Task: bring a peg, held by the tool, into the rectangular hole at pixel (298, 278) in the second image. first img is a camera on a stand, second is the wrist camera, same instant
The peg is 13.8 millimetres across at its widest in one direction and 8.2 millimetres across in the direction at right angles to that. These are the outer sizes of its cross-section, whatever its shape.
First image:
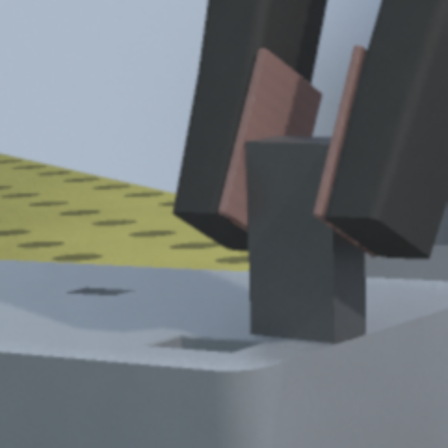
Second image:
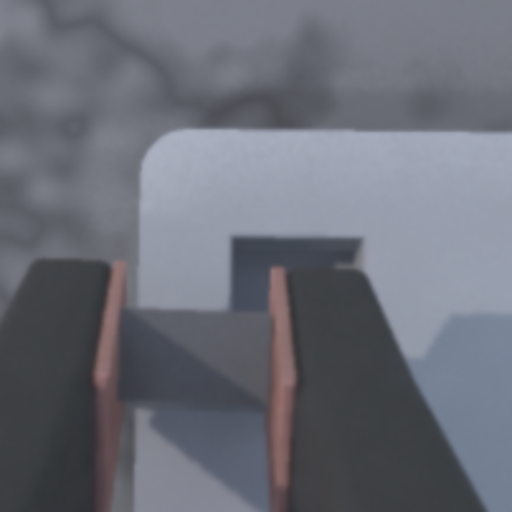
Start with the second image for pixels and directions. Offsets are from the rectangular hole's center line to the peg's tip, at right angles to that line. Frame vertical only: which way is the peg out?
Toward the bottom
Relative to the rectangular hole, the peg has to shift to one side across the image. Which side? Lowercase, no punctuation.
right
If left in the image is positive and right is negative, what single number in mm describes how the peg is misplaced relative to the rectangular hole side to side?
+10.7 mm
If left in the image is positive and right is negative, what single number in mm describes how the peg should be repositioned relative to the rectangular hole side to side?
-10.7 mm
